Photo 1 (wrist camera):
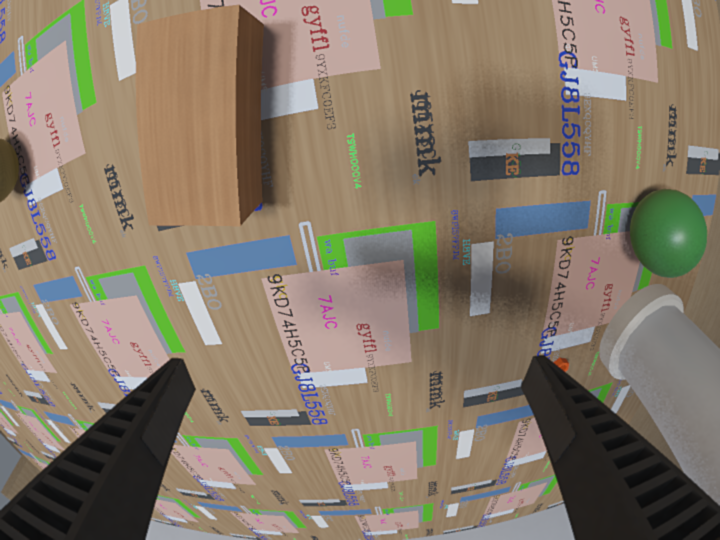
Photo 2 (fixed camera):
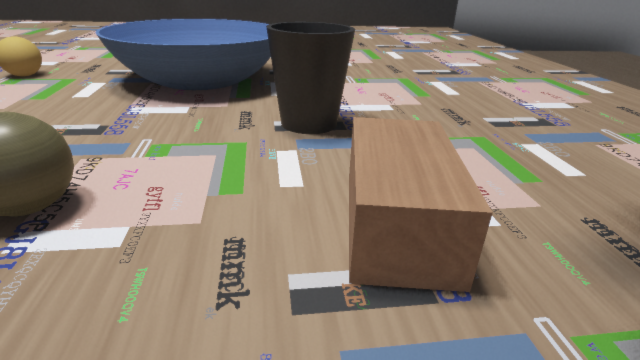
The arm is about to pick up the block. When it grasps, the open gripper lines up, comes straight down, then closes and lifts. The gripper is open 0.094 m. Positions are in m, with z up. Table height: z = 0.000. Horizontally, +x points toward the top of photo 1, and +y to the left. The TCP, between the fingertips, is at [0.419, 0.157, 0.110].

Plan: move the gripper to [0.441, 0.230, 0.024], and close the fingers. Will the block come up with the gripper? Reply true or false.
true

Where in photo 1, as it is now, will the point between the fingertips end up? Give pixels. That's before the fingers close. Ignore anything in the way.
[205, 207]

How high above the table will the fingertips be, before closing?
0.024 m
